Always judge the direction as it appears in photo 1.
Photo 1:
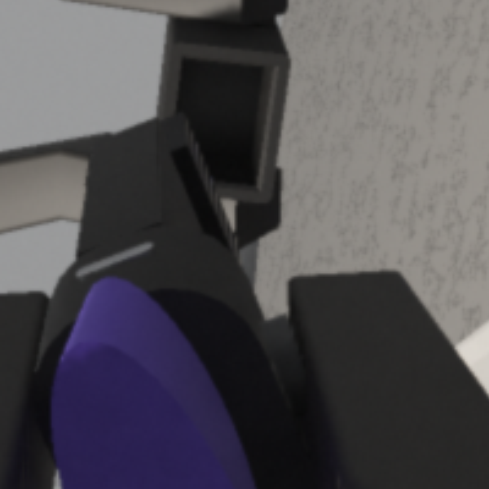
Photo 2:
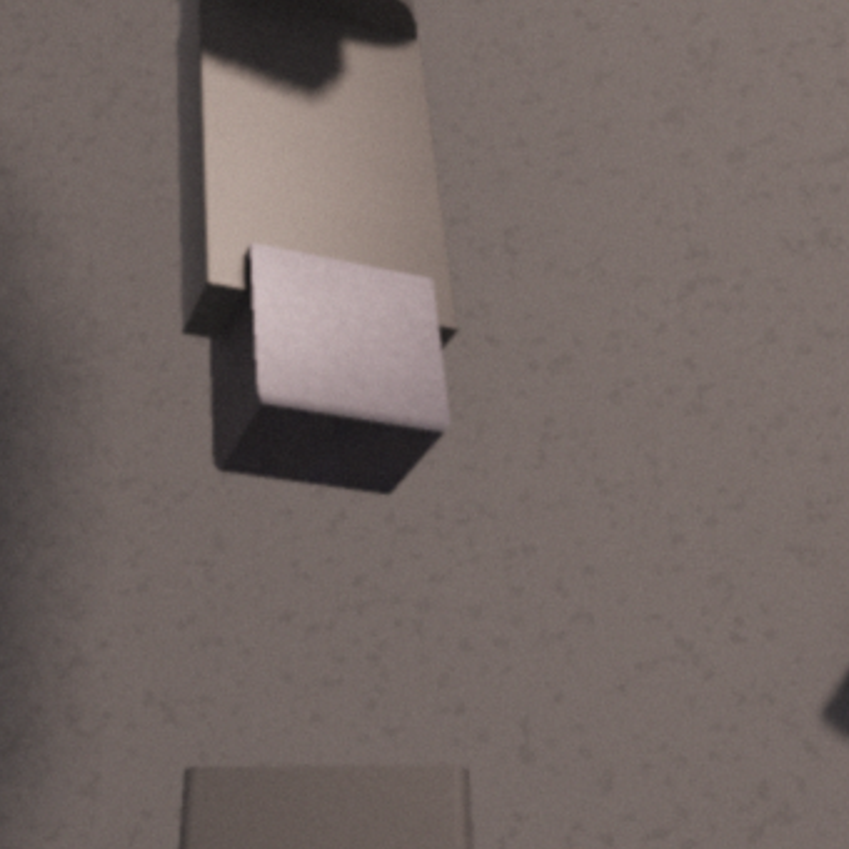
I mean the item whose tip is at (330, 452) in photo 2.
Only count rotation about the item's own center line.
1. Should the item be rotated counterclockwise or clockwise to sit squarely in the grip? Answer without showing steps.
clockwise
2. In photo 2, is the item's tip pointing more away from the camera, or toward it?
toward
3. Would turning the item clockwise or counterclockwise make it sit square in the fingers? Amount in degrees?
18 degrees clockwise
